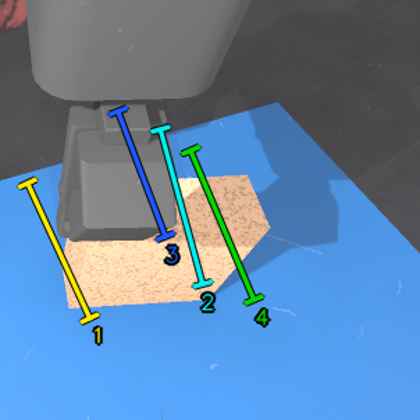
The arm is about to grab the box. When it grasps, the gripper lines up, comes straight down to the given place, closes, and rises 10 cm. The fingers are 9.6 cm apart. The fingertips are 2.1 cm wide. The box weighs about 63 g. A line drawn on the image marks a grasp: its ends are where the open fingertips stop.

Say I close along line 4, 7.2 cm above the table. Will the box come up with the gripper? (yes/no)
yes
